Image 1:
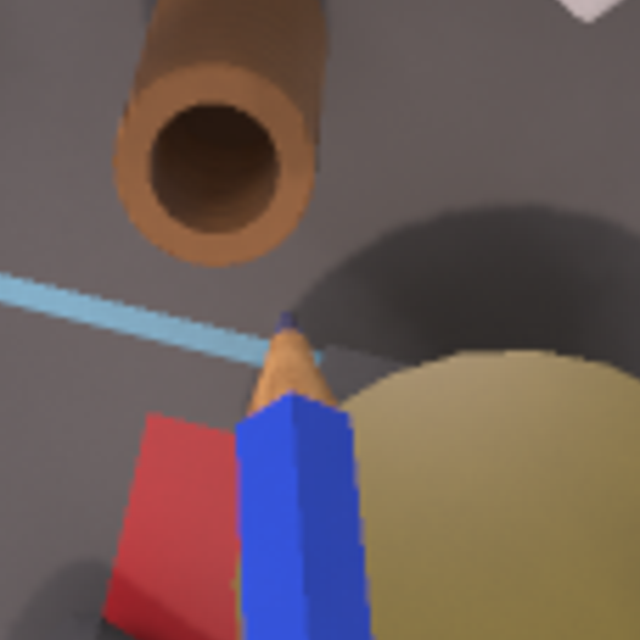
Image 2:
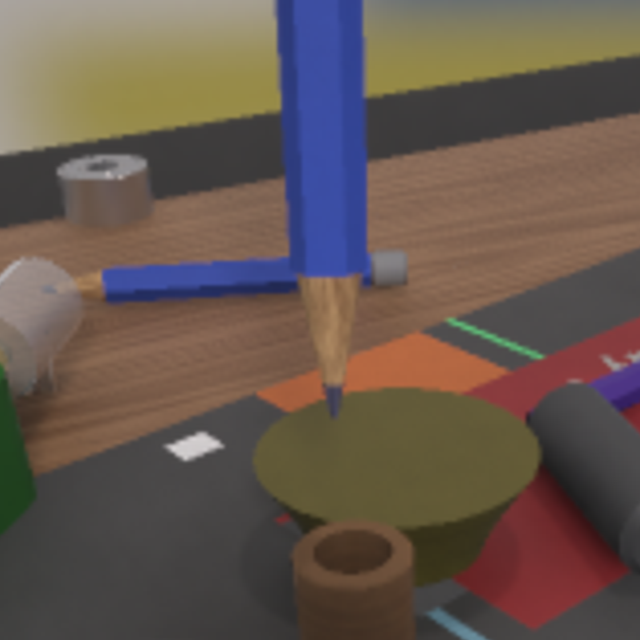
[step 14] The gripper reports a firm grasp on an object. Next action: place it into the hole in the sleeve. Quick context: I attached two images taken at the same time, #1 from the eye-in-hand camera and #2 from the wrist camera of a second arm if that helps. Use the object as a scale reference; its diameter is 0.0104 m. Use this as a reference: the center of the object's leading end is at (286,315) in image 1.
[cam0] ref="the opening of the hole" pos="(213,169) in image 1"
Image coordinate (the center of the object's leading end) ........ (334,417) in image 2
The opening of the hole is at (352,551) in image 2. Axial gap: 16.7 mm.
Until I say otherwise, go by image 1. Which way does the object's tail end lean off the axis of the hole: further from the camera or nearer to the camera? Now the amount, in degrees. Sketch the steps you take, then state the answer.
Leading end at (286,315)
30 mm back along its center line: (300,523)
If it were straight, that would be at (268,476)
The difference has a component of 43.0 px further from the camera
At about 12.05 px/mm, that's 43.0 / 12.05 = 3.6 mm
Its tail end leans asin(3.6 / 30) = 7° that way, so its leading end points nearer to the camera
=> further, 7°

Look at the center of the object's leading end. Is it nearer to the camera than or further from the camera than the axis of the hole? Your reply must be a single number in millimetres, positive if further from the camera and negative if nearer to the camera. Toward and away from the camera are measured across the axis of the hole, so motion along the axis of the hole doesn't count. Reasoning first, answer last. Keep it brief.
Image 1: leading end at (286,315), hole at (213,169)
Image 2: leading end at (334,417), hole at (352,551)
Let g be the gap along the axis, d the offset away from image 1's camera, and s the offset to the right in image 1
s ≈ 8.1 mm
In image 1 it looks 10.2 mm out along the axis: 0.34 g + 0.94 d - 0.05 s = 10.2
In image 2 it looks 19.2 mm out along the axis: 0.83 g + 0.38 d + 0.41 s = 19.2
Solving: g = 16.7 mm, d = 5.2 mm
=> 5.2
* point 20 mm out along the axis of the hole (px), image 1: (197,255)
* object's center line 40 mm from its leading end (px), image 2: (322,97)
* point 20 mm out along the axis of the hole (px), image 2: (346,426)
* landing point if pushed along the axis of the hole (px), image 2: (340,517)
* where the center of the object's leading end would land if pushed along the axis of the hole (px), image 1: (295,241)

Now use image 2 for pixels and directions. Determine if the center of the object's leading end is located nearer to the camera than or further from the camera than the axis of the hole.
further
